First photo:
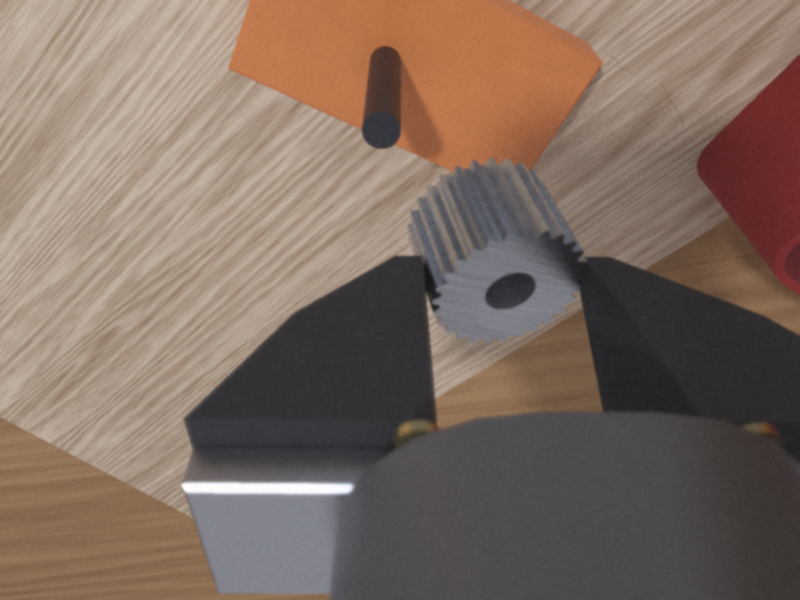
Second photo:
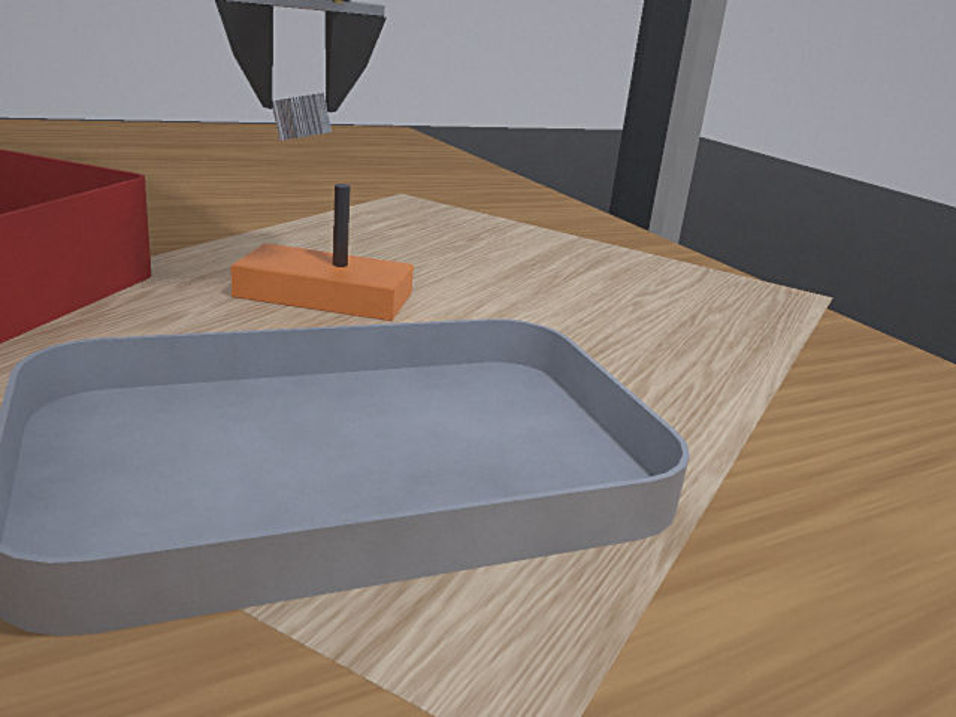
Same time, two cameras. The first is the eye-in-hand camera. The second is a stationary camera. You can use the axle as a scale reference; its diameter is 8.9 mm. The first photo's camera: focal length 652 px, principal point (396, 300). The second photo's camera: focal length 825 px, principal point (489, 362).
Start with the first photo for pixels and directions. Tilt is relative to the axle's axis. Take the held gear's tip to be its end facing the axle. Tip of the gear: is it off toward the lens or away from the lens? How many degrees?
Toward the lens, 11°
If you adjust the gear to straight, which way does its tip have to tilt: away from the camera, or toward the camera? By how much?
Away from the camera, 11 degrees
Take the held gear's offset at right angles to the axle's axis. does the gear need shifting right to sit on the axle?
no
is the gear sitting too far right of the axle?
yes
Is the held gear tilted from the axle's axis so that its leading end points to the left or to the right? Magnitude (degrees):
left, 11 degrees
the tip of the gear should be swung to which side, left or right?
right
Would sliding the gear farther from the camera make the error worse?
Yes
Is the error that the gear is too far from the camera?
Yes
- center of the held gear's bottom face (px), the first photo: (477, 218)
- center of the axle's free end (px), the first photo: (381, 130)
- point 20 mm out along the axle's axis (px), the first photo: (378, 171)
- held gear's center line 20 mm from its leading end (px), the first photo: (509, 288)
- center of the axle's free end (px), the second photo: (342, 185)
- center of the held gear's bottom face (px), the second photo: (305, 135)
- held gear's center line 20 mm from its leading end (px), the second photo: (297, 98)
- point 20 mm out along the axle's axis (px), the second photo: (343, 150)
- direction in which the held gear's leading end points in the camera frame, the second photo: [0.15, 0.94, 0.32]
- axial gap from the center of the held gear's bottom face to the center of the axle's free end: 25.5 mm
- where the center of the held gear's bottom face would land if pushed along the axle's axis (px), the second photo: (305, 181)
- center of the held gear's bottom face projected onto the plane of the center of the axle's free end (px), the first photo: (467, 161)
